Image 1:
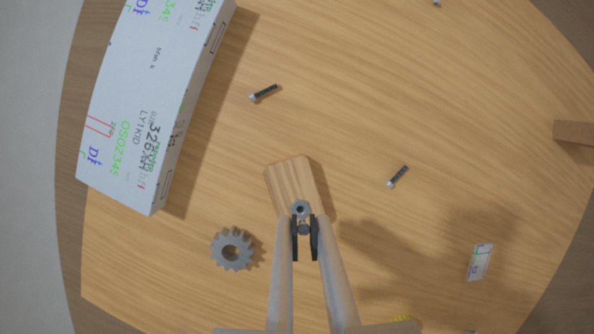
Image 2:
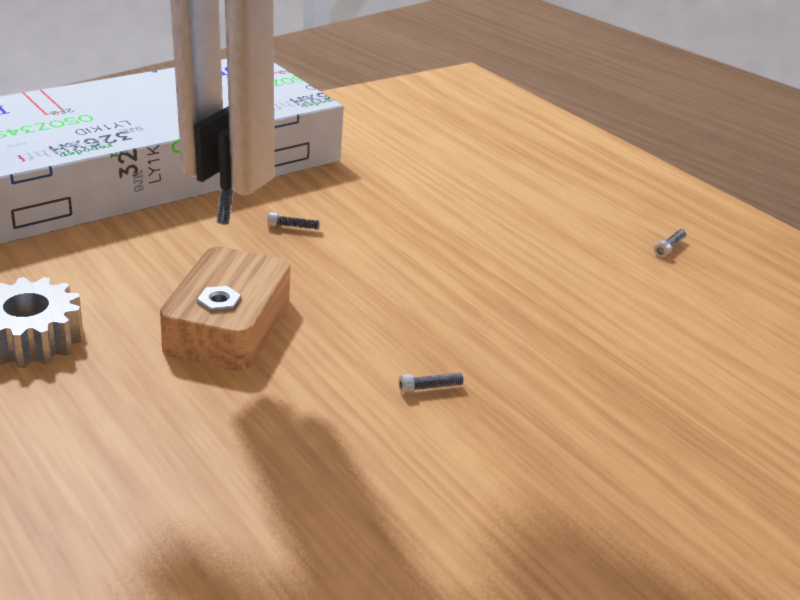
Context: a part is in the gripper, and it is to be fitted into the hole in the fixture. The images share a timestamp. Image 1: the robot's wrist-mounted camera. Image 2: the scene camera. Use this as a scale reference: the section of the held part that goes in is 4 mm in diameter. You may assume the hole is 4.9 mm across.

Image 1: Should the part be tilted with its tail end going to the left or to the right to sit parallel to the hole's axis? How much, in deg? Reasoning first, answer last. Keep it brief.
Leading end at (302, 222)
10 mm back along its center line: (302, 225)
If it were straight, that would be at (302, 229)
The difference has a component of 0.4 px to the right
At about 1.99 px/mm, that's 0.4 / 1.99 = 0.2 mm
Its tail end leans asin(0.2 / 10) = 1° that way, so its leading end points to the left
Answer: 1 degree left
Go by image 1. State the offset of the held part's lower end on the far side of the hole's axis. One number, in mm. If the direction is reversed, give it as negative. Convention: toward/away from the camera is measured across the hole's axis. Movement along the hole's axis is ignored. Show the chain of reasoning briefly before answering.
Image 1: leading end at (302, 222), hole at (300, 209)
Image 2: leading end at (222, 222), hole at (219, 296)
Let g be the gap along the axis, d the offset away from image 1's camera, and s the offset to the right in image 1
s ≈ 0.3 mm
In image 1 it looks 6.8 mm out along the axis: 0.34 g + 0.94 d = 6.8
In image 2 it looks 22.0 mm out along the axis: 0.84 g - 0.46 d - 0.3 s = 22.0
Solving: g = 25.3 mm, d = -1.9 mm
Answer: -1.9
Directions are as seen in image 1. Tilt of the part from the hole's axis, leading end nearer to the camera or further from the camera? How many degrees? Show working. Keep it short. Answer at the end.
If it were straight, the part would be seen about 22° from end-on
It's seen about 10° from end-on
Its tail end leans 22 - 10 = 12° nearer to the camera, so its leading end points further from the camera
Answer: 12 degrees further
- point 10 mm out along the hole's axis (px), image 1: (300, 215)
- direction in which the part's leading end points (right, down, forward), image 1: [-0.01, 0.04, 1.00]
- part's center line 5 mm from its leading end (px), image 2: (224, 206)
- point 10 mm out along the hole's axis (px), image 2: (218, 269)
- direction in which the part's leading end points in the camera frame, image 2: [-0.19, 0.91, 0.38]
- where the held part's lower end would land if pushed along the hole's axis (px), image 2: (223, 294)
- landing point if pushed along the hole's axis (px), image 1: (300, 207)
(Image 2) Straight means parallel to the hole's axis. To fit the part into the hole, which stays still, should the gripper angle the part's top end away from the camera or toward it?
Angle the top end 9 degrees toward the camera.
